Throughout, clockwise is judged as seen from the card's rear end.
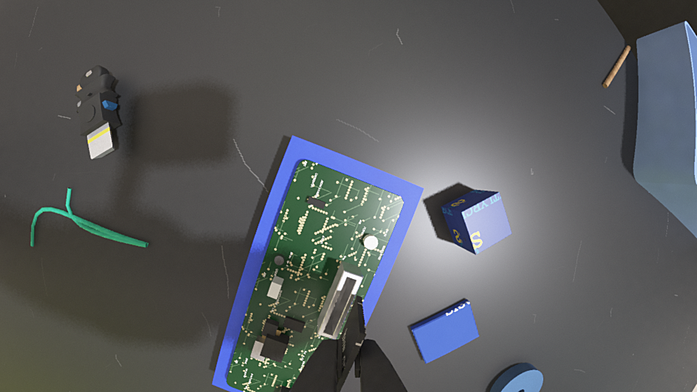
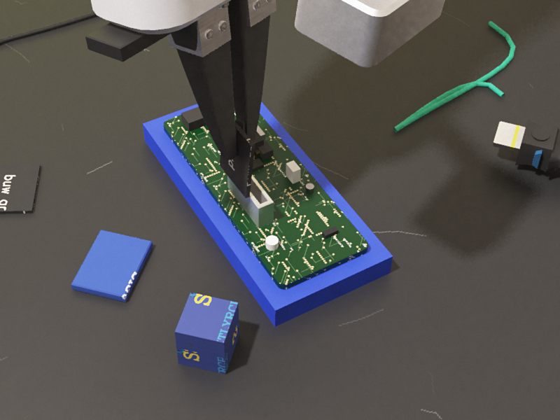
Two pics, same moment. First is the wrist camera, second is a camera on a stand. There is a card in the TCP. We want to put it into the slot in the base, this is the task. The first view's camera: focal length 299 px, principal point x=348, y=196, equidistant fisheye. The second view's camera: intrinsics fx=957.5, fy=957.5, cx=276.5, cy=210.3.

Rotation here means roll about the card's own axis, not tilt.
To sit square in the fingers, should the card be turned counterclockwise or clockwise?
counterclockwise

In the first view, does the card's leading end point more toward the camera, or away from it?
away
